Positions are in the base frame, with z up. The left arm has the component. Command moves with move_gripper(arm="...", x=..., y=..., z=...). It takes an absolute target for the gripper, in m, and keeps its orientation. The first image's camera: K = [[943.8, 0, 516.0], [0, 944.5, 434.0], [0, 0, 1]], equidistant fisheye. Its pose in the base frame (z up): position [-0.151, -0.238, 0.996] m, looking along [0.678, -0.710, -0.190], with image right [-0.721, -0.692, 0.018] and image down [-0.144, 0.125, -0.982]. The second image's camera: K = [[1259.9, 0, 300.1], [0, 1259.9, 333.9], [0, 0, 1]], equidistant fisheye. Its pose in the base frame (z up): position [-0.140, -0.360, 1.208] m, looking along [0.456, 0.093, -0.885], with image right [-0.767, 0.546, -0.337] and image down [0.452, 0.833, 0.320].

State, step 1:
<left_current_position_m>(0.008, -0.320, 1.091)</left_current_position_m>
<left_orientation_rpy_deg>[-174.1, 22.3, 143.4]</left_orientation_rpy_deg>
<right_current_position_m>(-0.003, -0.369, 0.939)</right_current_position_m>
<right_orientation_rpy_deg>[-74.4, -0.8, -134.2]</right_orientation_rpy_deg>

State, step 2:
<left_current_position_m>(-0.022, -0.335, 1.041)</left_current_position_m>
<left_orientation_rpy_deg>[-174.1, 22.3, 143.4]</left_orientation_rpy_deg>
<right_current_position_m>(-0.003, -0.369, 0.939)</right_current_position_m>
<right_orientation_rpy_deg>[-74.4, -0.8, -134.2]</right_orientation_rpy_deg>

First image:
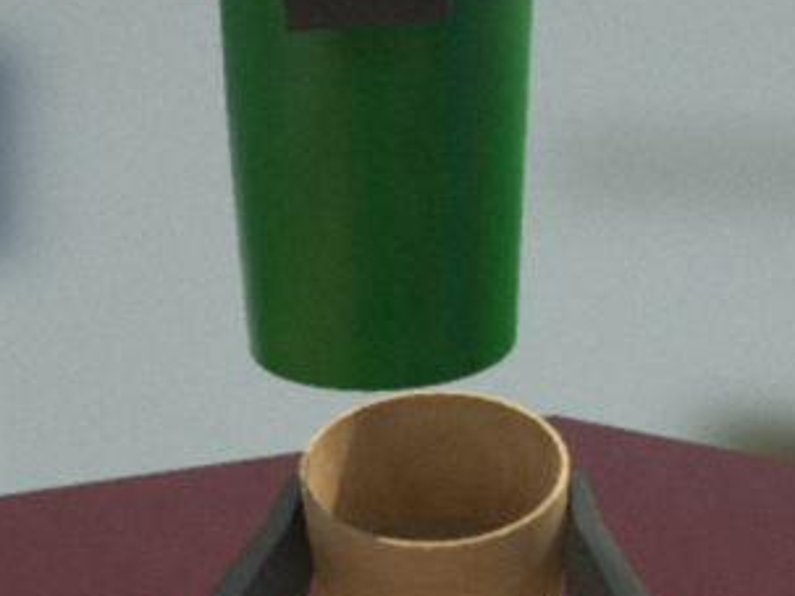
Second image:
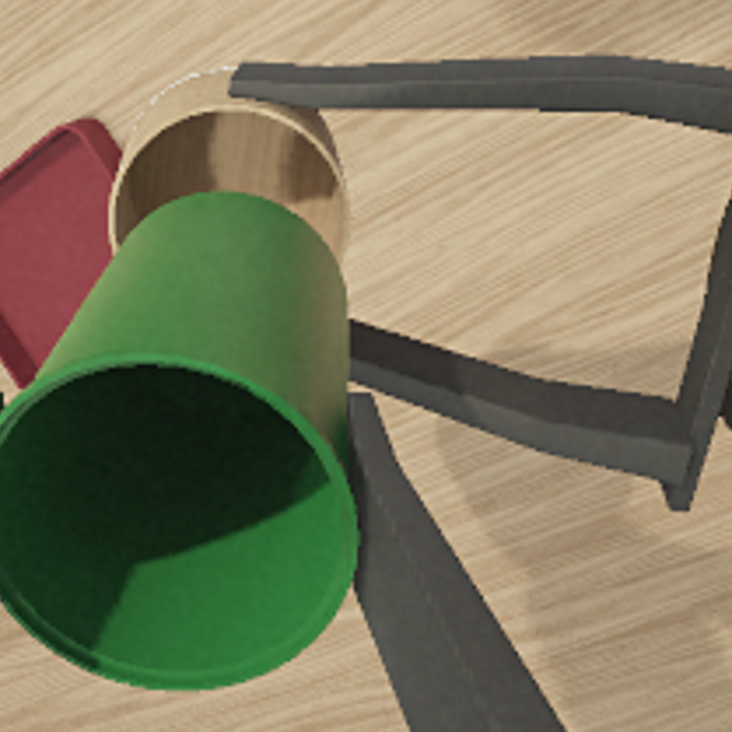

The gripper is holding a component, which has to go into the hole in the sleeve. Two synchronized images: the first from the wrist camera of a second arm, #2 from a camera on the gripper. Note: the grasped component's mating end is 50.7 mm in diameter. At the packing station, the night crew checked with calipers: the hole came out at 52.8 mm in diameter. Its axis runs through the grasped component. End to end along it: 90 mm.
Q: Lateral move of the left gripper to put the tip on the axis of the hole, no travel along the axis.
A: move_gripper(arm="left", x=-0.028, y=-0.342, z=1.041)

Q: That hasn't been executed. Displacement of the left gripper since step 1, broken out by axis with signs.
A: (-0.030, -0.015, -0.050)
